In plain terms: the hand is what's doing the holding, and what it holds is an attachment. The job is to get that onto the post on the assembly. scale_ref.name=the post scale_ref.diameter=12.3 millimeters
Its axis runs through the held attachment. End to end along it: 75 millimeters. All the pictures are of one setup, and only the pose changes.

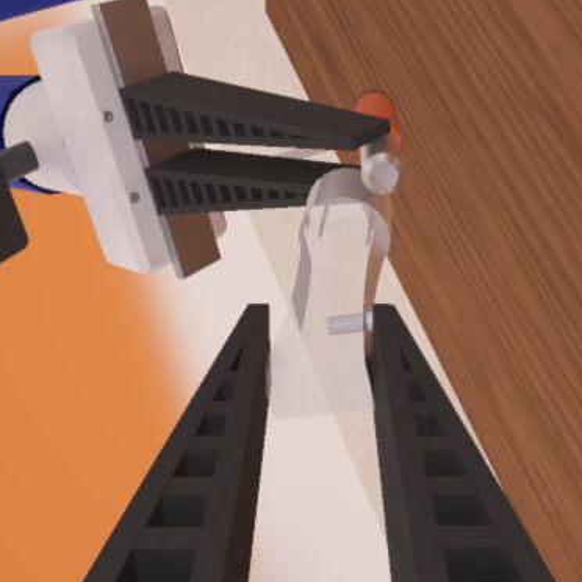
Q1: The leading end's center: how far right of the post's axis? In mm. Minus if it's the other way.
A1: -10
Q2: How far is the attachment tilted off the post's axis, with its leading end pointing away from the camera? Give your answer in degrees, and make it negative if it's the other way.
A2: -5
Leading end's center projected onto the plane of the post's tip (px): (349, 194)
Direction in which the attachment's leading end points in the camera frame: [0.09, -0.47, 0.88]

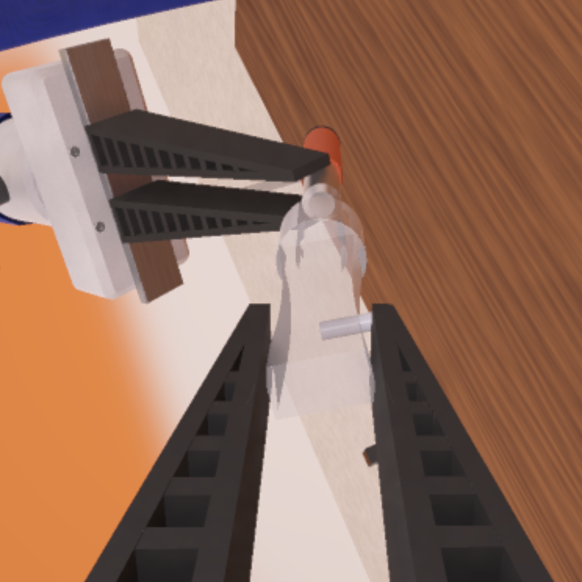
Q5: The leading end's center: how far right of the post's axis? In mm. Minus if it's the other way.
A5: 0
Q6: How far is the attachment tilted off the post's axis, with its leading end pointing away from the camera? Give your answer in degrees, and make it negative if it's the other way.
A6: 0
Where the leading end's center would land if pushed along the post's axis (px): (321, 204)
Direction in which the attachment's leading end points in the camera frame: [-0.02, -0.34, 0.94]

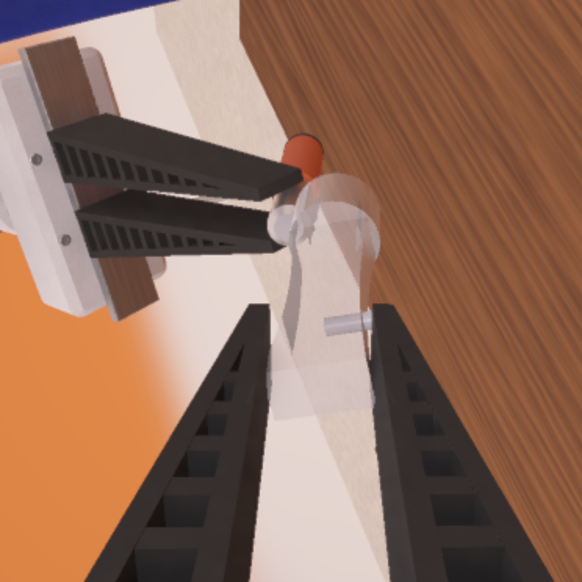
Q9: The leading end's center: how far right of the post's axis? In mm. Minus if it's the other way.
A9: 13
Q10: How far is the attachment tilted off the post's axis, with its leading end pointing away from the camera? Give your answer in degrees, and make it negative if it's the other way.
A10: -6
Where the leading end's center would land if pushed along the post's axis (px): (337, 210)
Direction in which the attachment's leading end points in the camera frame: [0.04, -0.44, 0.89]

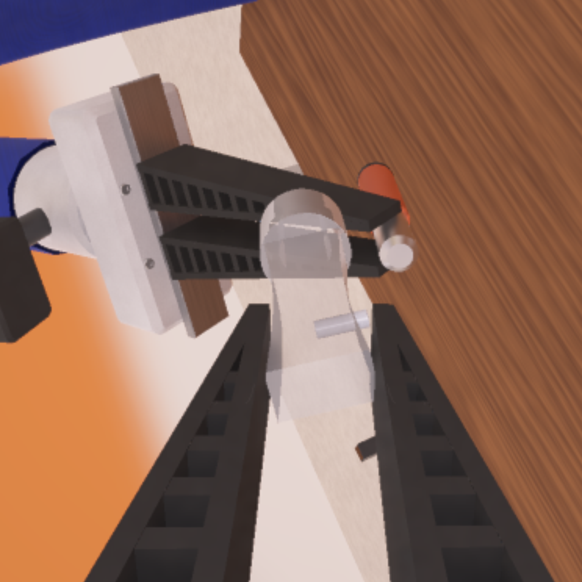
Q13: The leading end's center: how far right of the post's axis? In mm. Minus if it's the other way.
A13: -26
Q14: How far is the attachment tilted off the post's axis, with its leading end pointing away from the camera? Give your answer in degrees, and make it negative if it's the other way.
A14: -2
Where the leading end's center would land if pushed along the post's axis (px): (302, 204)
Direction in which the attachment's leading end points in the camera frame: [-0.09, -0.38, 0.92]

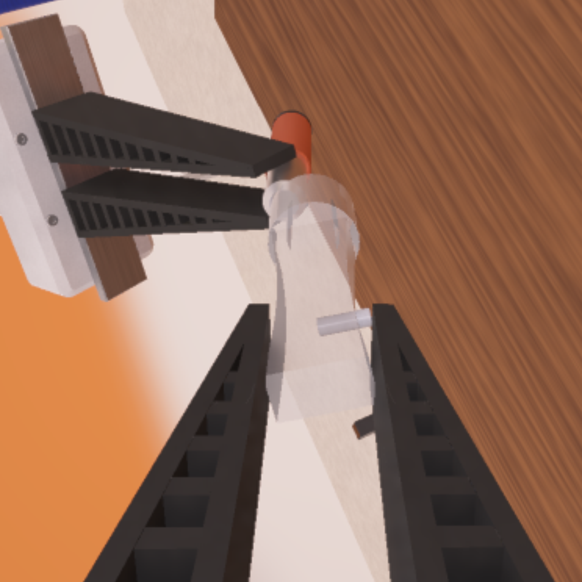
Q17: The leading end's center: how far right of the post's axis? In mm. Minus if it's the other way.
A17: 8
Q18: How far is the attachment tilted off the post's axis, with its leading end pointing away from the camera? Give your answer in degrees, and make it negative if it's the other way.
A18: -4
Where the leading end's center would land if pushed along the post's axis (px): (312, 205)
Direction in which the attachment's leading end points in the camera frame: [-0.05, -0.44, 0.90]

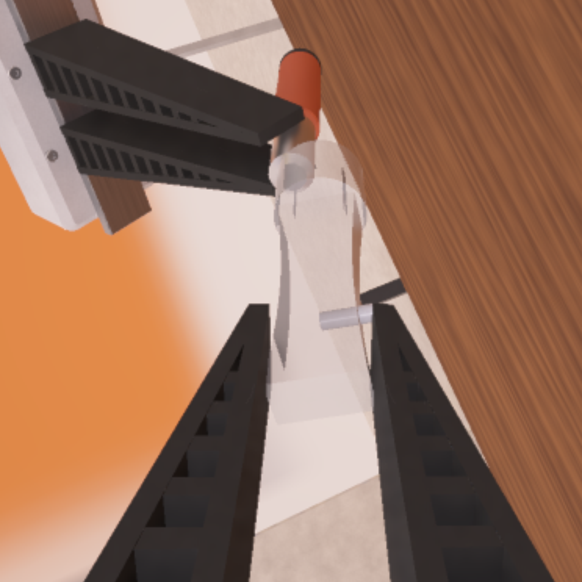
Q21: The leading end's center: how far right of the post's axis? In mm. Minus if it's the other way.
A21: 8
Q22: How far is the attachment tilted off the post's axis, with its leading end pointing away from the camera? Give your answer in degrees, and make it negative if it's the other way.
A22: -3
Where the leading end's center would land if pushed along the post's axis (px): (320, 175)
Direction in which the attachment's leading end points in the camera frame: [-0.02, -0.58, 0.81]

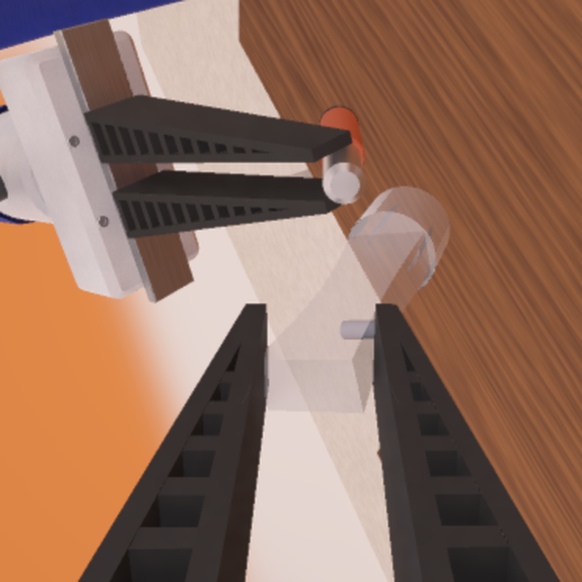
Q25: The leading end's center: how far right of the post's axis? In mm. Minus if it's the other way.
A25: 14
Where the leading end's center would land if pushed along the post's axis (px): (403, 211)
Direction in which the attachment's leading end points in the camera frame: [0.32, -0.38, 0.87]

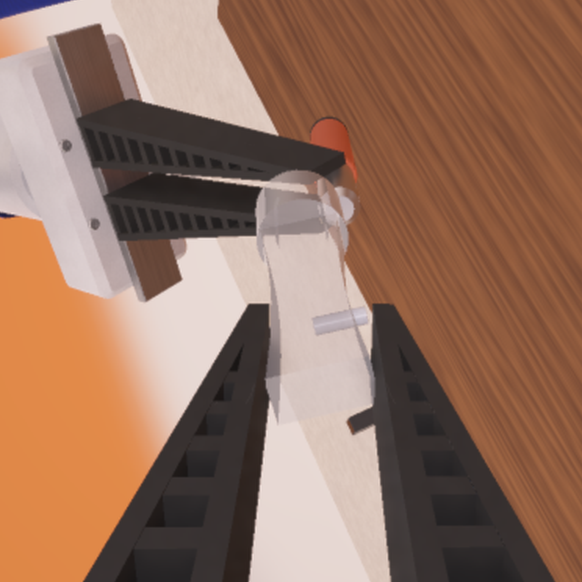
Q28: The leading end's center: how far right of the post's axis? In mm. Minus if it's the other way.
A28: -12
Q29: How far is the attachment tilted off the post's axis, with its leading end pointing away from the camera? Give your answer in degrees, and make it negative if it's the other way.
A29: -5
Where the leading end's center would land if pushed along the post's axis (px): (298, 191)
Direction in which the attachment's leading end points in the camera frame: [-0.11, -0.46, 0.88]
